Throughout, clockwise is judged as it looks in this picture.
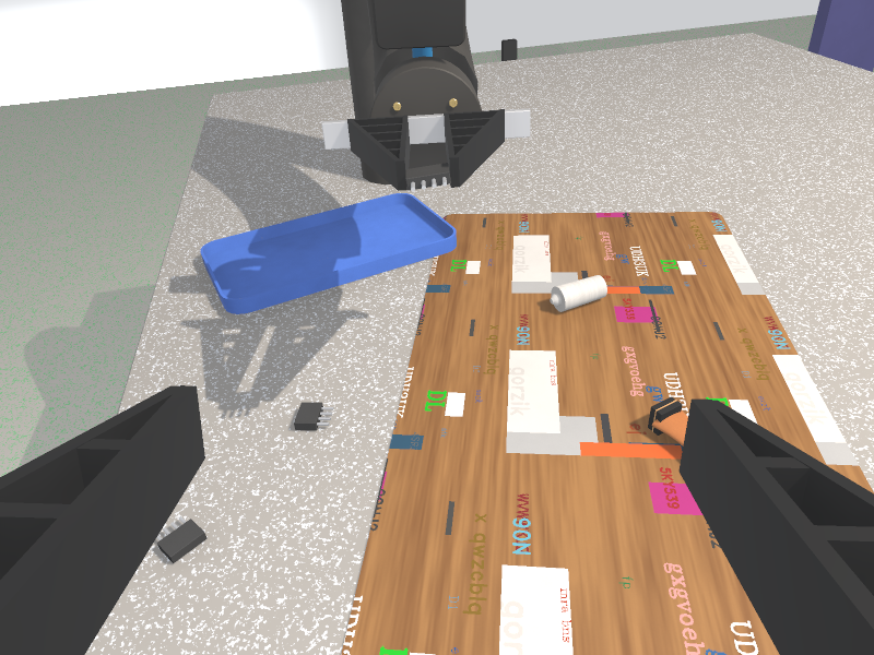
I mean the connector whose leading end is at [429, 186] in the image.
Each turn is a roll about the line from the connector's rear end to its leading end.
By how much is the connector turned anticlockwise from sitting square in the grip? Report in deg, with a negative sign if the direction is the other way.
+6
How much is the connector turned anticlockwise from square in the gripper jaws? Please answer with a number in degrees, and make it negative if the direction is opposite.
+6
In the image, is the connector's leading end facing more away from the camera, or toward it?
Toward
